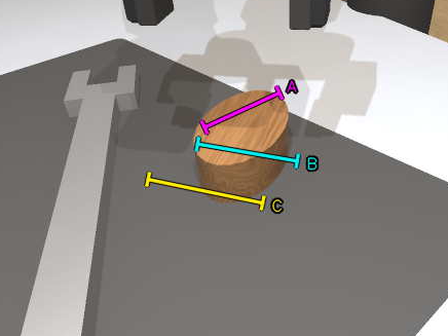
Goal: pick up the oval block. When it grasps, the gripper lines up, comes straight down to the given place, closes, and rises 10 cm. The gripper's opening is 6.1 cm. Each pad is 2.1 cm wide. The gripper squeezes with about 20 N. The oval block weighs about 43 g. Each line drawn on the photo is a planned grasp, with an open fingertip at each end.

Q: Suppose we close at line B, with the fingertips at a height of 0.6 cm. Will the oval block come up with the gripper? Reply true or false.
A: true
